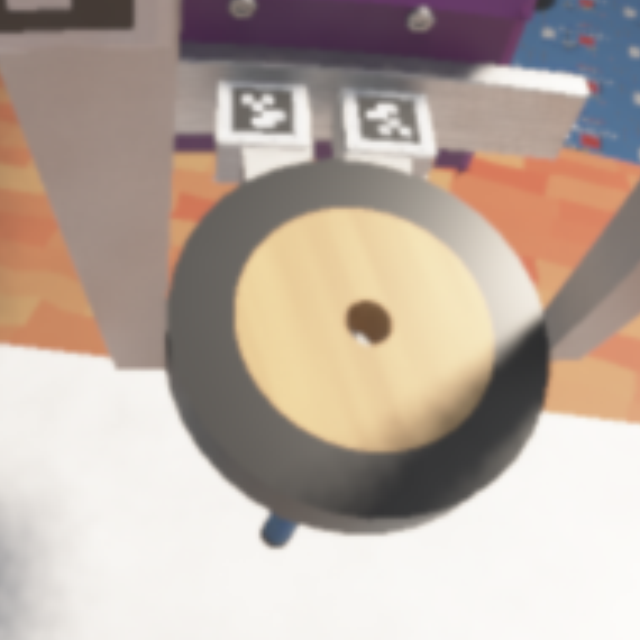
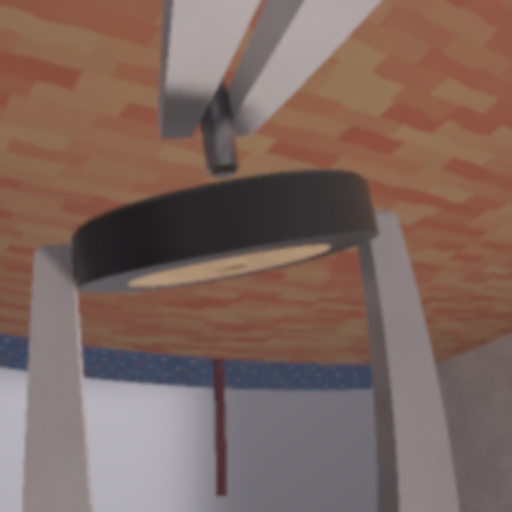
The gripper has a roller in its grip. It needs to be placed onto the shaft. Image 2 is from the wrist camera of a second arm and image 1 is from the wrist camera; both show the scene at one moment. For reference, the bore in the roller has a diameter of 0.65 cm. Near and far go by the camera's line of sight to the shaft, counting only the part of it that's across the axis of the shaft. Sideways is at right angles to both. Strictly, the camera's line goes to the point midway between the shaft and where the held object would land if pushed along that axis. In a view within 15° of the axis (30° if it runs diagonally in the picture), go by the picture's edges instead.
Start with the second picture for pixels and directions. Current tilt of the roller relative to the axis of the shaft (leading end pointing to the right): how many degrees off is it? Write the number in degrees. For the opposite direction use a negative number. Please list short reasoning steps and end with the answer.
Leading end at [220, 214]
10 mm back along its center line: [230, 271]
If it were straight, that would be at [227, 271]
The difference has a component of 2.9 px to the right
At about 5.85 px/mm, that's 2.9 / 5.85 = 0.5 mm
Its rear end leans asin(0.5 / 10) = 3° that way, so its leading end points to the left
=> -3

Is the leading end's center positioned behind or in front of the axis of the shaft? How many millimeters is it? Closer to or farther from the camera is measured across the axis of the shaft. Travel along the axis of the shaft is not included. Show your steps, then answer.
The second picture: leading end at [220, 214], shaft at [224, 175]
The first picture: leading end at [350, 352], shaft at [357, 393]
Let g be the gap along the axis, d the offset away from the second picture's camera, and s the offset to the right in the second picture
s ≈ -1.6 mm
In the second picture it looks 6.6 mm out along the axis: 0.97 g + 0.25 d = 6.6
In the first picture it looks 4.4 mm out along the axis: 0.43 g - 0.63 d + 0.65 s = 4.4
Solving: g = 7.7 mm, d = -3.4 mm
=> 3.4 mm in front

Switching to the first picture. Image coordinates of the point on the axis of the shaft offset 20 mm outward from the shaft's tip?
[390, 333]

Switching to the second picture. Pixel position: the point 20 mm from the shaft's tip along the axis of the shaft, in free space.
[238, 284]

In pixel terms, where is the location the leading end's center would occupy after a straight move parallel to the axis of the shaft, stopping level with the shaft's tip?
[214, 171]

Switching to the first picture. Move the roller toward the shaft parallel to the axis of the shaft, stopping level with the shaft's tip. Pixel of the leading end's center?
[339, 374]
